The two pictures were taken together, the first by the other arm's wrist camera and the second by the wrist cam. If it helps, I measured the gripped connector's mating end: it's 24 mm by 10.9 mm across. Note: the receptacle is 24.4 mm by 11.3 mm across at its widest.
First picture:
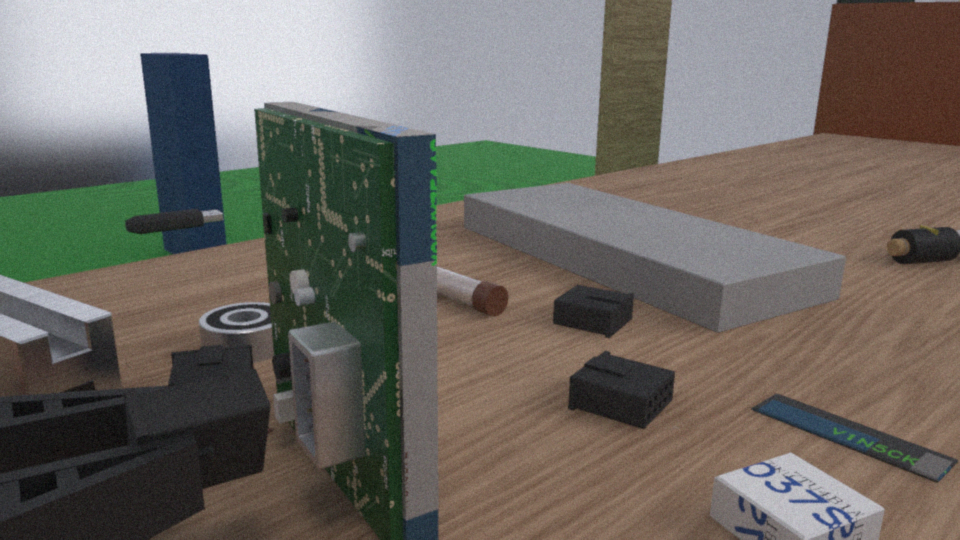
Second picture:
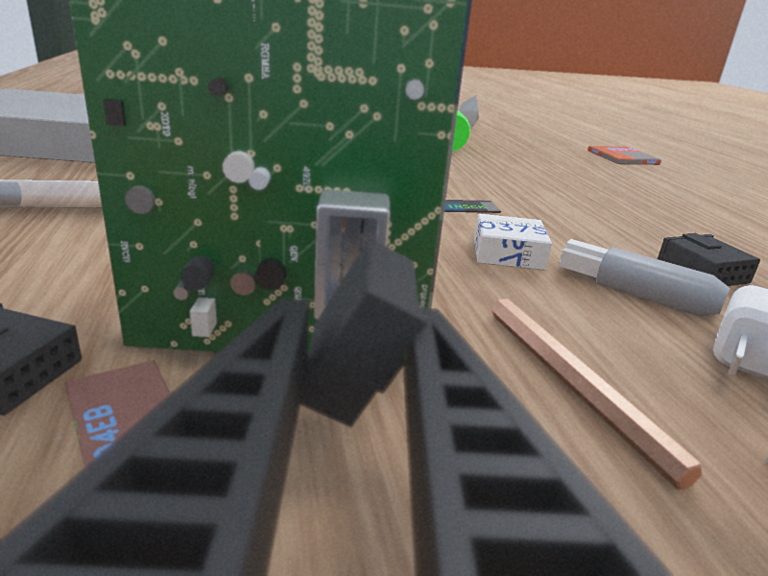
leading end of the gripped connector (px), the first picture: (259, 421)
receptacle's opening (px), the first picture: (303, 399)
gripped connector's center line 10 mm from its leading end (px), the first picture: (211, 433)
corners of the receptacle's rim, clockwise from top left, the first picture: (291, 341), (309, 358), (315, 458), (298, 436)
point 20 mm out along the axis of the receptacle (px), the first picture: (212, 422)
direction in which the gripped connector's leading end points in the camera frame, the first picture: [0.84, -0.16, 0.51]
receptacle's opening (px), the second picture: (350, 268)
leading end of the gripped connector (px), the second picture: (362, 295)
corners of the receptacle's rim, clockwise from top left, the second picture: (326, 215), (379, 218), (371, 316), (323, 313)
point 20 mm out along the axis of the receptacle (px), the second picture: (345, 311)
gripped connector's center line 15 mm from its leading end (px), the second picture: (360, 332)
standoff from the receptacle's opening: 11.0 mm
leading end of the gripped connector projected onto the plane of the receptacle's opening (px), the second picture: (364, 272)
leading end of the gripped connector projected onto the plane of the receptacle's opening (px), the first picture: (308, 408)

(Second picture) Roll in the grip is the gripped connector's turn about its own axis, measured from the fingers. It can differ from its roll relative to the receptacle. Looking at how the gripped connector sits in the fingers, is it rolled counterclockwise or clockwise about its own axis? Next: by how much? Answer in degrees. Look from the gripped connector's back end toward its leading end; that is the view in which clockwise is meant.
26.4 deg clockwise

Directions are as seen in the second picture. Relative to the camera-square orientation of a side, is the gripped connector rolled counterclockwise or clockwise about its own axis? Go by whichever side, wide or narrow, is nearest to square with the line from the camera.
clockwise

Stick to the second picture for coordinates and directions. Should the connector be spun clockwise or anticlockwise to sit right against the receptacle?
anticlockwise

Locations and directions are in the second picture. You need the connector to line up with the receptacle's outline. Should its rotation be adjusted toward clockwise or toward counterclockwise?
It should be adjusted toward counterclockwise.

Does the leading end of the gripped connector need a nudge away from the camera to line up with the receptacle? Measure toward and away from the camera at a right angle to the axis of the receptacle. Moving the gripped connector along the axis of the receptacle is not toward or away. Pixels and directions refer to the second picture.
no

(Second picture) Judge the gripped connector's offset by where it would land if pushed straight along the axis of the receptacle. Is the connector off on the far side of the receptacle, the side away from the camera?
Yes
